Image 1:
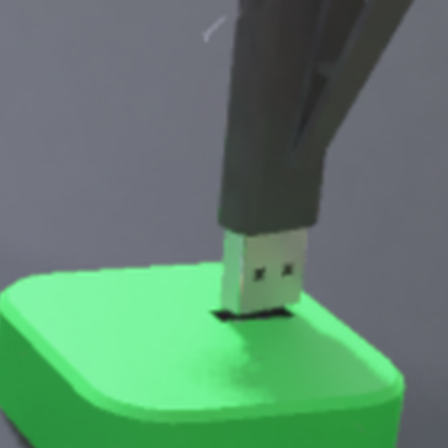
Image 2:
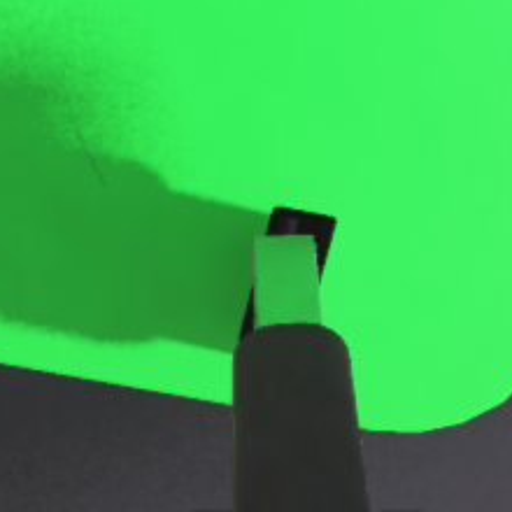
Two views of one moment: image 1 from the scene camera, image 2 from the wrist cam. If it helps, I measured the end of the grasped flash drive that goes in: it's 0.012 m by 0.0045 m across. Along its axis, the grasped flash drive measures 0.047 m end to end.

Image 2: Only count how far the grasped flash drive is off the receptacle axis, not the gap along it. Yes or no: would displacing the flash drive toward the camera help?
Yes
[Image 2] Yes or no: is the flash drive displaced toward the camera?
No
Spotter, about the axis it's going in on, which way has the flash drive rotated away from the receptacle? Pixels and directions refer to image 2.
Counterclockwise
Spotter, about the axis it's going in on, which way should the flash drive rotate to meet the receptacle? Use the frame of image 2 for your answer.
Clockwise
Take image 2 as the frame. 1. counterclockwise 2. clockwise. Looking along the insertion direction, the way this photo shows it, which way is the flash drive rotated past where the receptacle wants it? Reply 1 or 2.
1
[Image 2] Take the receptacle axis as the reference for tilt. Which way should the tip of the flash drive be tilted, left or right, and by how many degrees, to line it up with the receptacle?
Right, 2 degrees
